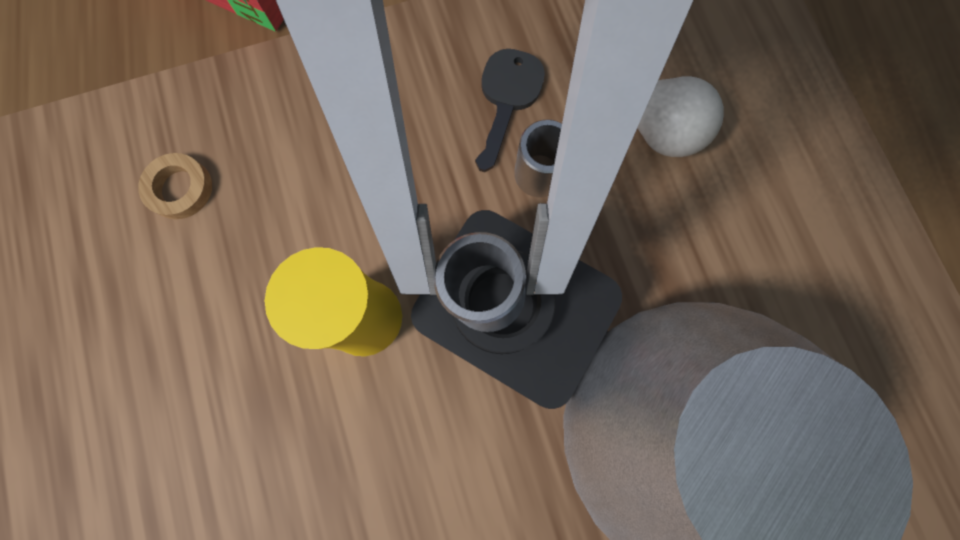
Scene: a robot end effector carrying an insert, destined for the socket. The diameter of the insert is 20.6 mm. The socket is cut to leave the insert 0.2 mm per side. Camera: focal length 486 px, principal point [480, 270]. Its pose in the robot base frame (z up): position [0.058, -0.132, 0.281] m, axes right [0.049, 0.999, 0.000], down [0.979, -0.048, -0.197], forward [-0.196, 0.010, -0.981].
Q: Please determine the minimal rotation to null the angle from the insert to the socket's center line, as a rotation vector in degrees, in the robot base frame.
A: [-5, 0, 0]
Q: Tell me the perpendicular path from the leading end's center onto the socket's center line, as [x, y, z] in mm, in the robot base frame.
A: [-0.2, 4.9, 0.0]
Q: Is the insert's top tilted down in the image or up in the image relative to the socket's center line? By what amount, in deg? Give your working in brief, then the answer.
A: Leading end at [487, 293]
20 mm back along its center line: [481, 281]
If it were straight, that would be at [488, 280]
The difference has a component of 0.0 px up in the image
At about 4.25 px/mm, that's 0.0 / 4.25 = 0.0 mm
Its top leans asin(0.0 / 20) = 0° that way
Answer: 0°
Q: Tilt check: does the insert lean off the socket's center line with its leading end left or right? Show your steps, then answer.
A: Leading end at [487, 293]
20 mm back along its center line: [481, 281]
If it were straight, that would be at [488, 280]
The difference has a component of 7.7 px left
At about 4.32 px/mm, that's 7.7 / 4.32 = 1.8 mm
Its top leans asin(1.8 / 20) = 5° that way, so its leading end points right
Answer: Right
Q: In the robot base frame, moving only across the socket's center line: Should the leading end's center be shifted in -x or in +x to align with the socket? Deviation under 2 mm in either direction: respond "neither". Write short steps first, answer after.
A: Move right ≈ 4.8 mm, along [0.05, 1.00, 0.00]
Move down in the image ≈ -0.4 mm, along [1.00, -0.05, 0.00]
x: 4.8 × 0.05 + -0.4 × 1.0 = -0.2 mm
Answer: neither
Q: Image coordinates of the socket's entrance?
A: [502, 299]
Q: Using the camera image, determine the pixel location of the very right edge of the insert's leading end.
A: [525, 293]
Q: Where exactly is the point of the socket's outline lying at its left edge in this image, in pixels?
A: [468, 299]
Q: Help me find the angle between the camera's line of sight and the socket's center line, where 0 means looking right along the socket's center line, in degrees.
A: 8°
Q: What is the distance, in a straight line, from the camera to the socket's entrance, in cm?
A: 14.7 cm
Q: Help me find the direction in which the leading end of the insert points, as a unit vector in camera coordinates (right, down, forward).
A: [0.09, 0.20, 0.98]
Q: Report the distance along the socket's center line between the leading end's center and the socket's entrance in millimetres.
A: Unclear when looking along the axis: about 7 to 23 mm. A side view would help.
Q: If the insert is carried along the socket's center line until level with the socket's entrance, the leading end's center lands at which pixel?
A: [486, 300]
